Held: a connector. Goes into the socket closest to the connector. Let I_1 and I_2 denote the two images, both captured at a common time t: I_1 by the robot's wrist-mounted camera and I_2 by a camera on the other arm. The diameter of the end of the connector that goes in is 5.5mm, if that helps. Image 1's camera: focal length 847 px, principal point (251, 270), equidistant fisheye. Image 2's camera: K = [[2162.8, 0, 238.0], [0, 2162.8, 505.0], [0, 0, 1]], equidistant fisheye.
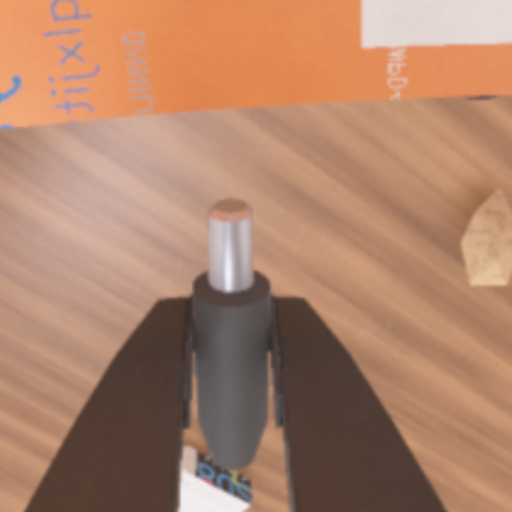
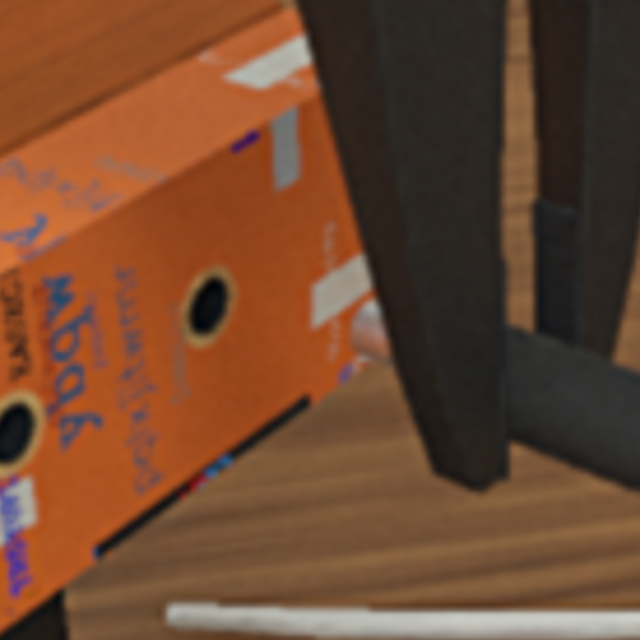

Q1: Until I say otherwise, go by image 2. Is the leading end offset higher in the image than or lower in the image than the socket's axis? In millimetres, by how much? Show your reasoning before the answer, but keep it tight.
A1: Leading end at (363, 324), socket at (208, 306)
Gap along the axis ≈ 17.1 mm
Pushed straight in, it lands at (221, 274)
Its miss has a component of 34.9 px up in the image
Scale that way ≈ 10.29 px/mm
Offset = 34.9 / 10.29 = 3.4 mm
Answer: 3.4 mm higher
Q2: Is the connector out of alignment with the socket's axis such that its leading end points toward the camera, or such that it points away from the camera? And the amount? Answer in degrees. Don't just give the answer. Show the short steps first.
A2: If it were straight, the connector would be seen about 58° from end-on
It's seen about 54° from end-on
Its back end leans 58 - 54 = 4° toward the camera, so its leading end points away from the camera
Answer: 4° away
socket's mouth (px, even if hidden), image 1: (199, 61)
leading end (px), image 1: (230, 205)
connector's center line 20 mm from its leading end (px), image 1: (232, 345)
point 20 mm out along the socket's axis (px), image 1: (213, 218)
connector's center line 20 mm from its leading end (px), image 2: (535, 392)
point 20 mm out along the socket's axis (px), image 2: (374, 367)
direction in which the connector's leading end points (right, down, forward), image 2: [-0.72, -0.34, 0.60]
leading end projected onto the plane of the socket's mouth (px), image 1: (219, 66)
